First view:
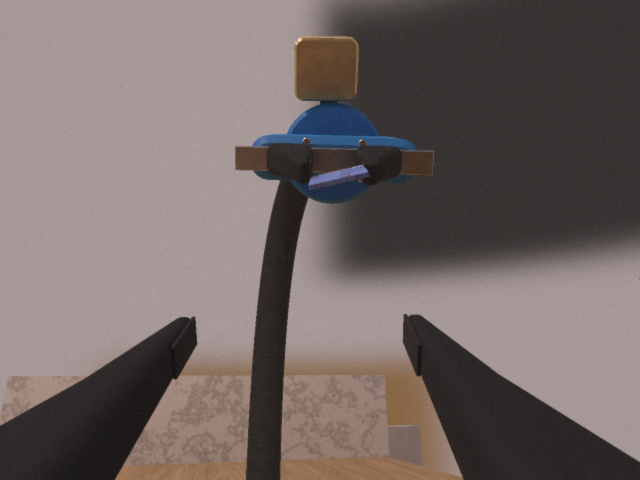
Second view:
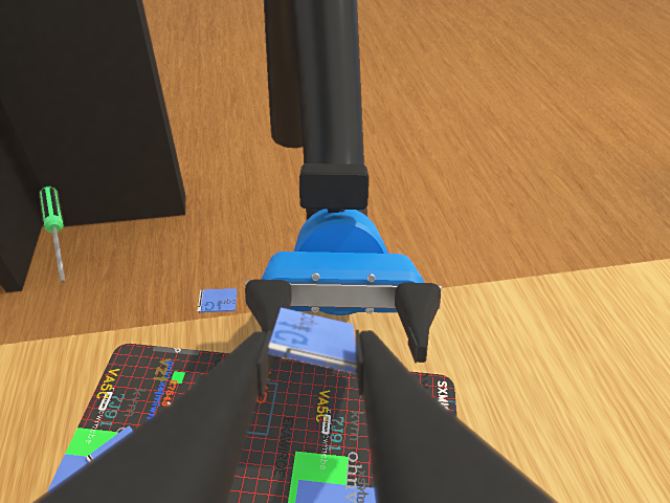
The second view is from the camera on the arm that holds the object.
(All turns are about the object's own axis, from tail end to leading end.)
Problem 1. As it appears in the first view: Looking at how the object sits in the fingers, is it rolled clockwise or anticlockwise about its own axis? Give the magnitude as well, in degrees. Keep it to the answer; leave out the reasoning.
14.3° anticlockwise
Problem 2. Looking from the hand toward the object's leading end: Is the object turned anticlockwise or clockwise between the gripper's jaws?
Clockwise
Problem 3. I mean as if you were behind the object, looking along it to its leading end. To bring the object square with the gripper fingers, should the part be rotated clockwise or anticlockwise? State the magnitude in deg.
14.3° anticlockwise
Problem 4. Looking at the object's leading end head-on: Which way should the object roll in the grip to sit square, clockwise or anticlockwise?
Clockwise
